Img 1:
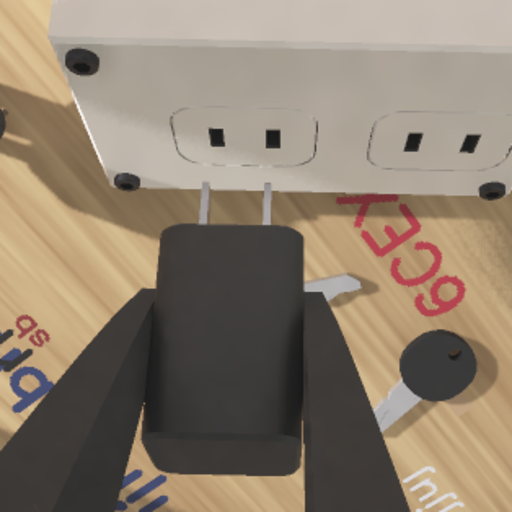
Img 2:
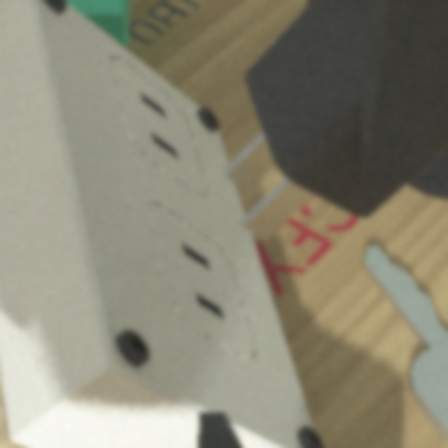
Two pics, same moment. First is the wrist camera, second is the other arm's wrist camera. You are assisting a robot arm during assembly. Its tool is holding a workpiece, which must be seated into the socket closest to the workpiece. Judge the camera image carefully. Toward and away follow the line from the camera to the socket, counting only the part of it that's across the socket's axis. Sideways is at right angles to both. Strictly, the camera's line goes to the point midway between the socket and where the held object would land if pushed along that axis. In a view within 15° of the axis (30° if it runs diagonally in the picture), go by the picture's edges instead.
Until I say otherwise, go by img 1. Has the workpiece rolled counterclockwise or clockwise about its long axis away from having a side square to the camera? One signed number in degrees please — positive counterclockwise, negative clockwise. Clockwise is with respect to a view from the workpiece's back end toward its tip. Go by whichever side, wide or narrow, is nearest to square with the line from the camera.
4

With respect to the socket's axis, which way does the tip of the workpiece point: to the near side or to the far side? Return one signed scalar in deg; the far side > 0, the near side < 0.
8

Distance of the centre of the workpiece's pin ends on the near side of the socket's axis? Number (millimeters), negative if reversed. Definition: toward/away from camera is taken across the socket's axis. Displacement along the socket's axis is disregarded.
9

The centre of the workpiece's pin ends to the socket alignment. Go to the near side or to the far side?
far side

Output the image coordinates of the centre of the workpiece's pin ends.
(237, 190)

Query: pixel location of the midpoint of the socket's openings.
(245, 138)

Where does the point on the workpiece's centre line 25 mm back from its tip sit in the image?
(232, 296)

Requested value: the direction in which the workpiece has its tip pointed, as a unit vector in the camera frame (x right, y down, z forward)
[0.03, -0.90, 0.44]

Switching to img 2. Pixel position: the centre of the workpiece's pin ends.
(243, 206)

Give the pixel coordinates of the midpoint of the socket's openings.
(202, 280)

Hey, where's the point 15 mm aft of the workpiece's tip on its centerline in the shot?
(302, 149)

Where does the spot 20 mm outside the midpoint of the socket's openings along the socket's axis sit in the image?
(284, 219)

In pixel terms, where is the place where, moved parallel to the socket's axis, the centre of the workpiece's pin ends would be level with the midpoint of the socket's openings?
(170, 262)

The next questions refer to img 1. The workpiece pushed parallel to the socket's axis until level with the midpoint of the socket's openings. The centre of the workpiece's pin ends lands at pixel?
(241, 115)

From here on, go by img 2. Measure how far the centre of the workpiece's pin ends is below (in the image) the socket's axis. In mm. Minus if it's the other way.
-6
